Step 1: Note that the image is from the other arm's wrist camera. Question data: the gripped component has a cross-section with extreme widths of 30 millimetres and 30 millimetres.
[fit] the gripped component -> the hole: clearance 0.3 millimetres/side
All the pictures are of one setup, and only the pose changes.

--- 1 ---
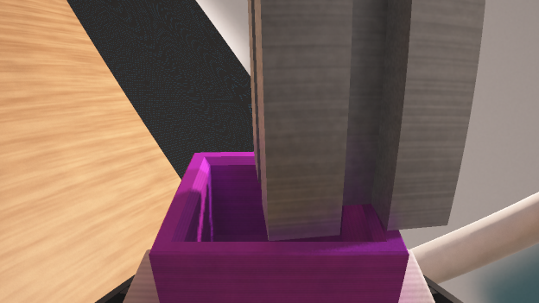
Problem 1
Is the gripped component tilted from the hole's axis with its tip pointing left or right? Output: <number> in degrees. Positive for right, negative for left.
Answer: 1
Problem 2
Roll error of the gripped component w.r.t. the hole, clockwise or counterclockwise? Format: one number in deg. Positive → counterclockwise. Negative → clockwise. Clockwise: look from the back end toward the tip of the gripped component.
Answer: 7
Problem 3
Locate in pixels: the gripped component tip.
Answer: [340, 187]
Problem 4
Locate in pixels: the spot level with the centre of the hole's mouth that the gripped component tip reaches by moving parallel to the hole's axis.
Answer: [340, 191]
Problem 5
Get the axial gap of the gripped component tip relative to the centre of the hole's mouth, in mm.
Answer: 0.9

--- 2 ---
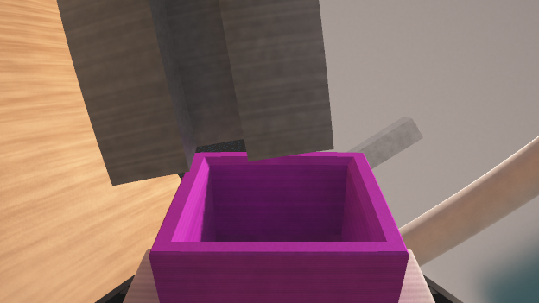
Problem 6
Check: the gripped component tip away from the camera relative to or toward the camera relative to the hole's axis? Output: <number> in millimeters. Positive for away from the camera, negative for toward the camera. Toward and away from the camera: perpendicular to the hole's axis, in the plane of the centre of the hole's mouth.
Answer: -4.4
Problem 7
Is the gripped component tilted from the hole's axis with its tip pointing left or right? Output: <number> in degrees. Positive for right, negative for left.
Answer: 8
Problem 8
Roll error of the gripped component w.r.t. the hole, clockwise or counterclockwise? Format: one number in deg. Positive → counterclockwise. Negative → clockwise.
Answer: 3
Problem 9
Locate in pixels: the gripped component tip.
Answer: [225, 127]
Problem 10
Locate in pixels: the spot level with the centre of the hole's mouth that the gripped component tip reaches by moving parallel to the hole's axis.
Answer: [229, 203]
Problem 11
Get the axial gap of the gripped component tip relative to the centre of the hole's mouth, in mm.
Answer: 14.2
